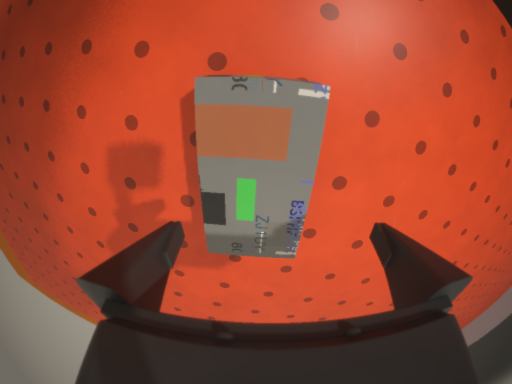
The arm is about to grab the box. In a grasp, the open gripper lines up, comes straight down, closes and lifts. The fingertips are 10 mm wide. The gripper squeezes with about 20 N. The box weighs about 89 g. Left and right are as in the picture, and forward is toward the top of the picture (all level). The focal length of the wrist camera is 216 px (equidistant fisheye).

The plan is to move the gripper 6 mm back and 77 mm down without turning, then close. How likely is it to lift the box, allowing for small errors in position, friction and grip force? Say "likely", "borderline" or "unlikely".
unlikely

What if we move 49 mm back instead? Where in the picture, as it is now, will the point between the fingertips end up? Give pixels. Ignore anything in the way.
(274, 288)

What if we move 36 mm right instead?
(354, 231)

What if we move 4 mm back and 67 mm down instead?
(274, 172)

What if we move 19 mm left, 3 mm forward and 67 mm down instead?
(248, 161)
